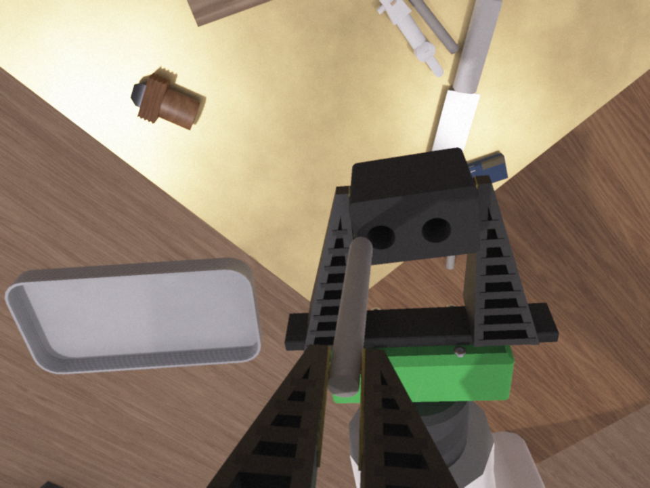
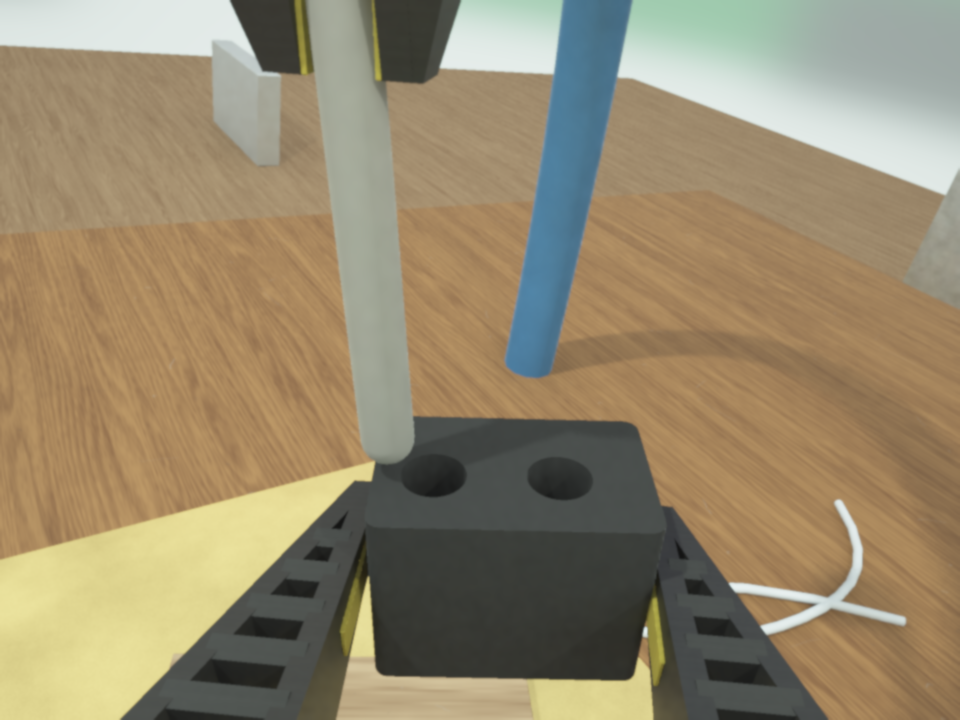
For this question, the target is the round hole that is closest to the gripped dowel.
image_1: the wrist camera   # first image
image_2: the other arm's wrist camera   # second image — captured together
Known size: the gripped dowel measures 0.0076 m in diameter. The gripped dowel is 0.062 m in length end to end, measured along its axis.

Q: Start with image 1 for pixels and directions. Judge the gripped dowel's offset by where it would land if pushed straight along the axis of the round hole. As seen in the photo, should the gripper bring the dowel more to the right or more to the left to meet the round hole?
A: It should bring it more to the right.

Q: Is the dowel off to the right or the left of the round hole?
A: It's off to the left.

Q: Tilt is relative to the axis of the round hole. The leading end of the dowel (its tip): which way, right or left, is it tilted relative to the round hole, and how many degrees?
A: Right, 3°
